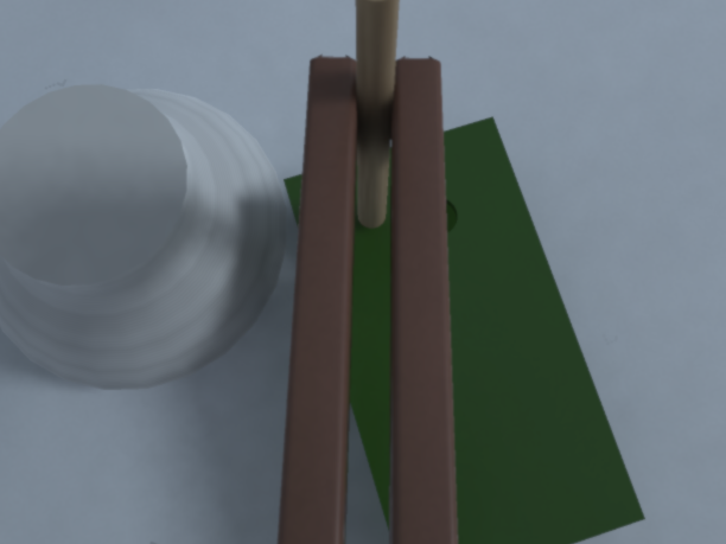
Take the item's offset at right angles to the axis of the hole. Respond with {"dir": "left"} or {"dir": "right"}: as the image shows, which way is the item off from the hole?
{"dir": "left"}

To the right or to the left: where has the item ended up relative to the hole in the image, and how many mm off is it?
To the left, 11 mm

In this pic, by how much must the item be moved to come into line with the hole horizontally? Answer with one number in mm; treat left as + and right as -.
-11 mm

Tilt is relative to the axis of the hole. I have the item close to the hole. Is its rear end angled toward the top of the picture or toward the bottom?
Top

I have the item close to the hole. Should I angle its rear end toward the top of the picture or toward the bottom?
Bottom

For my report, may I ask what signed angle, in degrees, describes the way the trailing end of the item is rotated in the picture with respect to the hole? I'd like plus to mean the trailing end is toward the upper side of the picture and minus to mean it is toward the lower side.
+6°
